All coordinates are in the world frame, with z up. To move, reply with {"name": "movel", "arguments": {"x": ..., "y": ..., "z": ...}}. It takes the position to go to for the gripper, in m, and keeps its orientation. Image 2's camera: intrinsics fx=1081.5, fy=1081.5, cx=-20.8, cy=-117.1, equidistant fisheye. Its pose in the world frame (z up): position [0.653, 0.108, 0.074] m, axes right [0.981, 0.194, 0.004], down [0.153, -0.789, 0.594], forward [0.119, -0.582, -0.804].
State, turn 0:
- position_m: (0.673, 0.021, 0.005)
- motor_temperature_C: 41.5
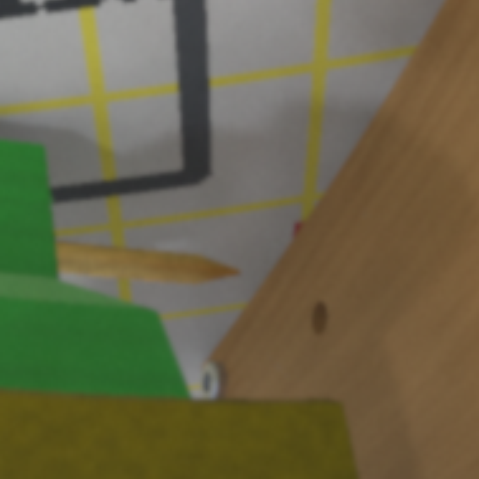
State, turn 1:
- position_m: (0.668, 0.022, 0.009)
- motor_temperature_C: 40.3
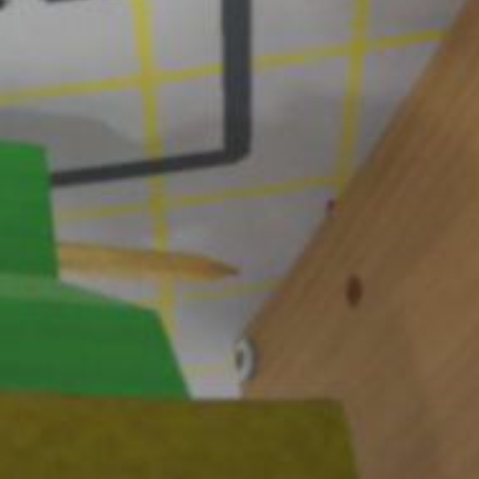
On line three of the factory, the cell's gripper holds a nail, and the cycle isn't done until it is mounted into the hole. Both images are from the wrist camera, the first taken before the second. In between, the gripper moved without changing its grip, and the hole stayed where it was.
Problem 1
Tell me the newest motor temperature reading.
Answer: 40.3 C
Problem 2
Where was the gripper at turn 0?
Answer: (0.673, 0.021, 0.005)
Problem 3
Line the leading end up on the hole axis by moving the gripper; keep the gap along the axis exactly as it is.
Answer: {"name": "movel", "arguments": {"x": 0.668, "y": 0.016, "z": 0.007}}
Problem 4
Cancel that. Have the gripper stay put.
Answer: {"name": "movel", "arguments": {"x": 0.668, "y": 0.022, "z": 0.009}}
